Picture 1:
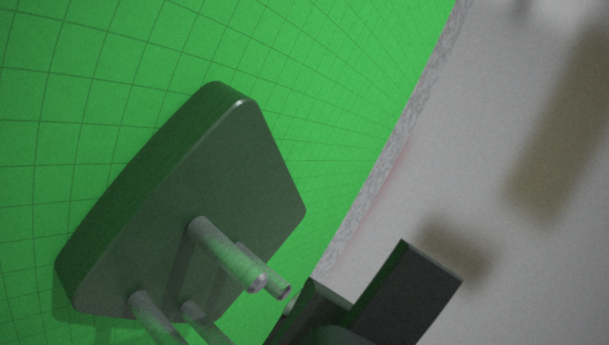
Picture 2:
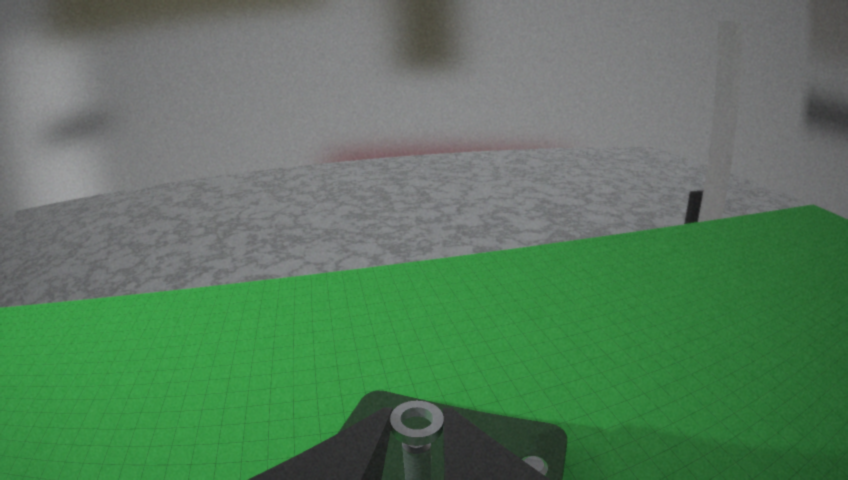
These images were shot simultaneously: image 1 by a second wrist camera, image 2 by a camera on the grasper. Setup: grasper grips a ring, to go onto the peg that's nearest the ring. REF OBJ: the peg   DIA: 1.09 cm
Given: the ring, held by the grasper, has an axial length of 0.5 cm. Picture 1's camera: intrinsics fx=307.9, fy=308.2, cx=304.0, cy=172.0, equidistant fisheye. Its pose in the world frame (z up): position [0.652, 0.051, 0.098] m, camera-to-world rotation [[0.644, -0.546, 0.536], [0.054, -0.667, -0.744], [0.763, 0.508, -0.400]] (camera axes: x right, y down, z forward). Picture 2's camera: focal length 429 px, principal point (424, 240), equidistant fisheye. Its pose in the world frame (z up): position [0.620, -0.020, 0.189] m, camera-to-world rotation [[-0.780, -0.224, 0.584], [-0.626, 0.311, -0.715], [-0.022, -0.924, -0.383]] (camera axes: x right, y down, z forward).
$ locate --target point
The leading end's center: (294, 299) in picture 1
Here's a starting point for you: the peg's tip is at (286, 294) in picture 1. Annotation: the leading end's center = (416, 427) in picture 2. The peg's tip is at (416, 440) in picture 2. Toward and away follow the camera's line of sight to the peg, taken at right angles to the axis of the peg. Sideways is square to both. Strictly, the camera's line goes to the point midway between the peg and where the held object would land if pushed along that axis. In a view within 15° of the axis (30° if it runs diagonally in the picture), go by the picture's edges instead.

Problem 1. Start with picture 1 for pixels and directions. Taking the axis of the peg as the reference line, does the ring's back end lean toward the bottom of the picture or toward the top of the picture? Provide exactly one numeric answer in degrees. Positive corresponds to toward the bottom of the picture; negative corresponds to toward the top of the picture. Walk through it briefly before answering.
Leading end at (294, 299)
10 mm back along its center line: (309, 311)
If it were straight, that would be at (309, 311)
The difference has a component of 0.2 px toward the bottom of the picture
At about 1.93 px/mm, that's 0.2 / 1.93 = 0.1 mm
Its back end leans asin(0.1 / 10) = 1° that way, so its leading end points toward the top of the picture
Answer: +1

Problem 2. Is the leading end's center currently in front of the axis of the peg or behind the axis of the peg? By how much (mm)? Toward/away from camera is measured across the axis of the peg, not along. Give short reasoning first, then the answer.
Picture 1: leading end at (294, 299), peg at (286, 294)
Picture 2: leading end at (416, 427), peg at (416, 440)
Let g be the gap along the axis, d the offset away from picture 1's camera, and s the offset downward in picture 1
s ≈ -0.9 mm
In picture 1 it looks 4.8 mm out along the axis: 0.98 g + 0.21 d = 4.8
In picture 2 it looks 5.0 mm out along the axis: 0.65 g + 0.68 d - 0.34 s = 5.0
Solving: g = 4.3 mm, d = 2.8 mm
Answer: Behind, 2.8 mm

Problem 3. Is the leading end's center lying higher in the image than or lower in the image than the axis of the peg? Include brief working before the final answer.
Leading end at (294, 299), peg at (286, 294)
Gap along the axis ≈ 4.3 mm
Pushed straight on, it lands at (288, 294)
Its miss has a component of 1.7 px toward the top of the picture
Scale that way ≈ 1.9 px/mm
Offset = 1.7 / 1.9 = 0.9 mm
Answer: Higher

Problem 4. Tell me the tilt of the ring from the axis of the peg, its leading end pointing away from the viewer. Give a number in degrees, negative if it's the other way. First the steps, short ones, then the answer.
If it were straight, the ring would be seen about 79° from end-on
It's seen about 81° from end-on
Its back end leans 81 - 79 = 2° away from the viewer, so its leading end points toward the viewer
Answer: -2
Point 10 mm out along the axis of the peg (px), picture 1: (301, 307)
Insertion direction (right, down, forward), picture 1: [-0.76, -0.51, 0.40]
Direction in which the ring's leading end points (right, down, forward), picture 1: [-0.76, -0.54, 0.37]
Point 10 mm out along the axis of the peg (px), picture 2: (415, 422)
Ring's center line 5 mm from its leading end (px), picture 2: (416, 418)
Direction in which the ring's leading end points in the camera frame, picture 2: [-0.01, 0.93, 0.36]
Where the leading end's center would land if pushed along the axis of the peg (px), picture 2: (417, 434)
